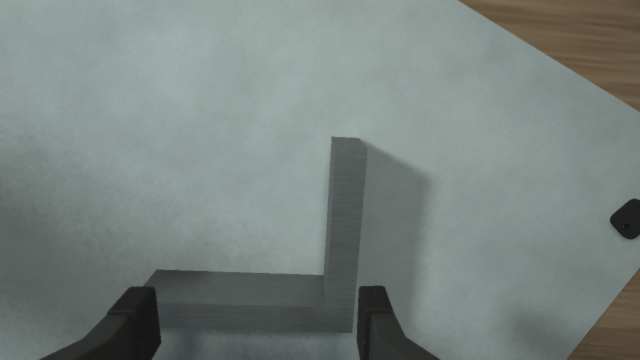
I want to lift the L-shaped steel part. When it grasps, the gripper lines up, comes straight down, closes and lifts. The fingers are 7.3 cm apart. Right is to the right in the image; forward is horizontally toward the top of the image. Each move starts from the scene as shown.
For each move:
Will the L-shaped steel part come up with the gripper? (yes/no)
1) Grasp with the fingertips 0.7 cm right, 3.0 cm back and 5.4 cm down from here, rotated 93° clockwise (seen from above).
yes
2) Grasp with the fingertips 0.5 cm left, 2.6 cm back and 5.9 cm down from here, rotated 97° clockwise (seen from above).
yes
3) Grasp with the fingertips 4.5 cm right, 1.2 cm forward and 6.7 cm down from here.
yes
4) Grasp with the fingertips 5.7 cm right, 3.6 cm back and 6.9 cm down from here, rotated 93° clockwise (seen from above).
no
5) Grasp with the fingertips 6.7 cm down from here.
no
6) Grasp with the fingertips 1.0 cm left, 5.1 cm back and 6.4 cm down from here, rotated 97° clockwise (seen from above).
yes
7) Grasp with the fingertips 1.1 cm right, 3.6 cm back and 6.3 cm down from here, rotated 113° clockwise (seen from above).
no
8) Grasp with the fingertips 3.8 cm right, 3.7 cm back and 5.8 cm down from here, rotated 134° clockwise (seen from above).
no
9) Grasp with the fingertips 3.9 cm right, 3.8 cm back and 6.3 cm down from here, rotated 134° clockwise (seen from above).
no
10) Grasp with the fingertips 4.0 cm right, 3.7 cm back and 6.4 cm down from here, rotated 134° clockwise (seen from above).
no
